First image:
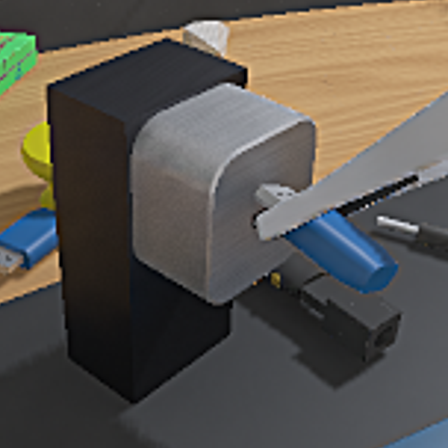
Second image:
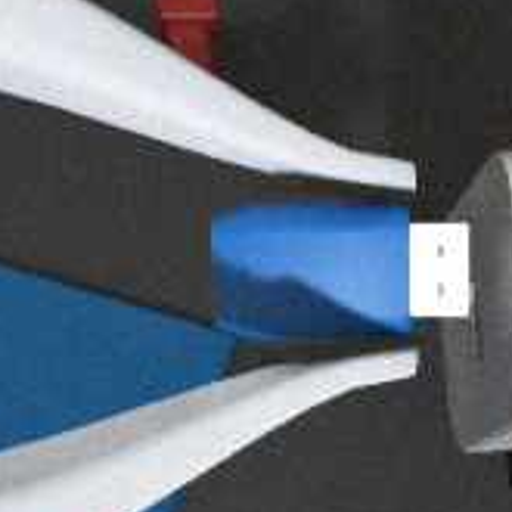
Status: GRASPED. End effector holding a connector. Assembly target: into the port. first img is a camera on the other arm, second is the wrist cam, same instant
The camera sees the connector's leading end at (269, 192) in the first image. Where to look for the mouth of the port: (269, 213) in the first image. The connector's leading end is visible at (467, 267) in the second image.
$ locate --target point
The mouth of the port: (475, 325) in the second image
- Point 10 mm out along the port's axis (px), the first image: (299, 228)
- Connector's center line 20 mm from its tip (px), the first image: (328, 238)
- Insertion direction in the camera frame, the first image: [-0.76, -0.47, 0.45]
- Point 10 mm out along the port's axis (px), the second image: (415, 326)
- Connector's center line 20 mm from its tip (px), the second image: (334, 270)
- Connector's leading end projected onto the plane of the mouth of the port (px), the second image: (491, 267)
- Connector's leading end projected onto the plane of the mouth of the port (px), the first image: (257, 186)
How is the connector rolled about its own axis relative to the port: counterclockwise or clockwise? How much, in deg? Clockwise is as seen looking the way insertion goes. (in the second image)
27° clockwise
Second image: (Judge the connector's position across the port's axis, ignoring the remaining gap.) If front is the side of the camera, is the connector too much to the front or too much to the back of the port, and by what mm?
Too much to the front, 9 mm.
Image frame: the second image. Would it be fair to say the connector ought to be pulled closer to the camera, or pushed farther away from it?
pushed
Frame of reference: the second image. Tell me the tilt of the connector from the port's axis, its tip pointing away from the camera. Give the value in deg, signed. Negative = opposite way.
-11
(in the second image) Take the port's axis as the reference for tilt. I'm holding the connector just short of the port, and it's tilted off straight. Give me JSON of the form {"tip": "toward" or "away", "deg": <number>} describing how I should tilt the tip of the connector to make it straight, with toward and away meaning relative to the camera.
{"tip": "away", "deg": 11}
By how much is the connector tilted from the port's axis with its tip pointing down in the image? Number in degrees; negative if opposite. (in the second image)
-1
